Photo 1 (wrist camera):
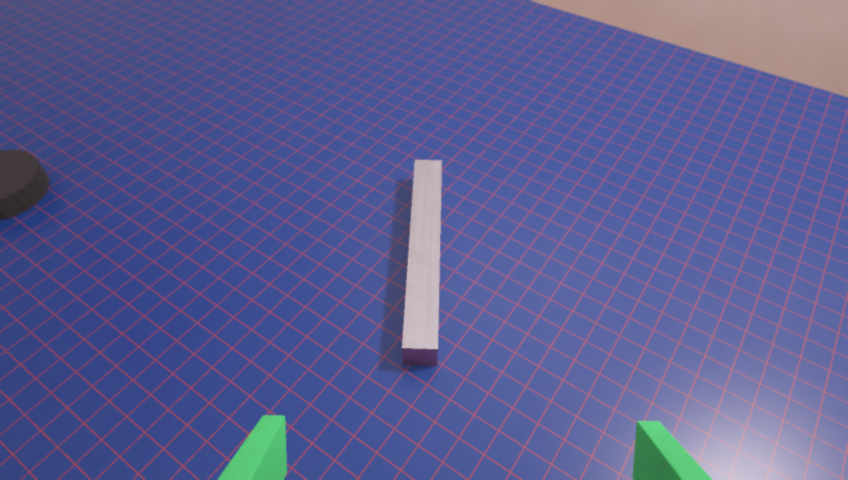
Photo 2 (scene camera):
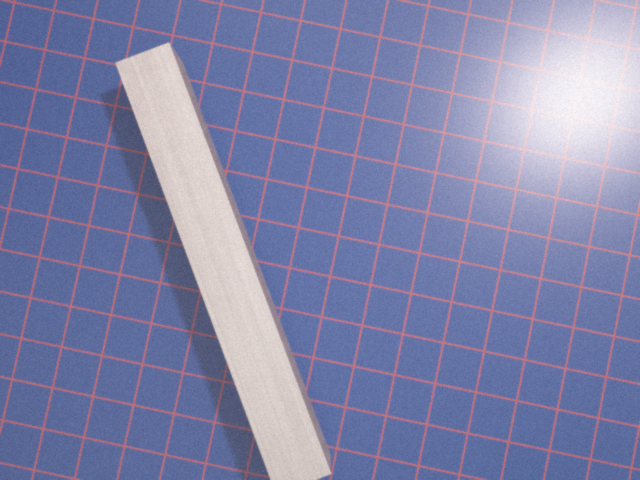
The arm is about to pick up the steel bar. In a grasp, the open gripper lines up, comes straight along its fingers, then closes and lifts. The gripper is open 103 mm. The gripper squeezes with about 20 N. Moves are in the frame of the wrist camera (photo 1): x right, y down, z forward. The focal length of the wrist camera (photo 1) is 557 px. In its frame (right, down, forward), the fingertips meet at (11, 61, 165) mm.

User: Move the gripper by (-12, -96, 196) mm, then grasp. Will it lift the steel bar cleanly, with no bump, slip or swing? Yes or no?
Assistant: Yes

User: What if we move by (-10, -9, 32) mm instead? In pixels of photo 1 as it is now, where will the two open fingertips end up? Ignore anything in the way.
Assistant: (281, 385) and (572, 389)
